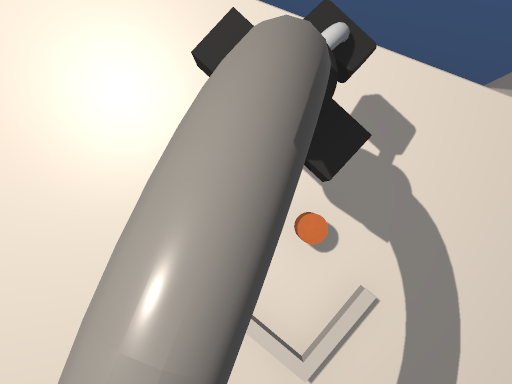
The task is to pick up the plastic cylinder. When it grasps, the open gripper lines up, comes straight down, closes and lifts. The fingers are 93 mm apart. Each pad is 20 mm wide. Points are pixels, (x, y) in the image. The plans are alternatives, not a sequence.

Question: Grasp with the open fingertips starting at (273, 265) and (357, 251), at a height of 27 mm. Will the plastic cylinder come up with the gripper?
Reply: No.

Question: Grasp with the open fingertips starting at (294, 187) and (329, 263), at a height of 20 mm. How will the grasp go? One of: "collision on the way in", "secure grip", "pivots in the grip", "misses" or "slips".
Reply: secure grip

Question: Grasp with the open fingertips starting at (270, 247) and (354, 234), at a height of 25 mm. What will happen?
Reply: It's held firmly, and lifts cleanly.

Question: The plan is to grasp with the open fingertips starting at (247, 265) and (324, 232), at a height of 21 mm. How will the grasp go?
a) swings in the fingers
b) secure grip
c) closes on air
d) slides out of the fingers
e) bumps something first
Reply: e

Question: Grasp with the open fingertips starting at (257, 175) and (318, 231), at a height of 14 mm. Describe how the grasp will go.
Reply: A finger hits the plastic cylinder on the way in.

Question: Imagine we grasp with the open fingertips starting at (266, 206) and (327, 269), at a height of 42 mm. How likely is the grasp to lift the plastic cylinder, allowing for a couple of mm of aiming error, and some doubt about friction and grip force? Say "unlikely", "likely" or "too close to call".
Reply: unlikely

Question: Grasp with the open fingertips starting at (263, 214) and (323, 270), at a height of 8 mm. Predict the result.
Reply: It slips out as the fingers close.

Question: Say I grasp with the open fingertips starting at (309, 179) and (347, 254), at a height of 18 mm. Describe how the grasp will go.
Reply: A finger catches its edge, and pushes it aside.

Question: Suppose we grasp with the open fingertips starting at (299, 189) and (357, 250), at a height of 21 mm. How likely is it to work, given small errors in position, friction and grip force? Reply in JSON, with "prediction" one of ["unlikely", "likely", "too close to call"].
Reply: {"prediction": "too close to call"}
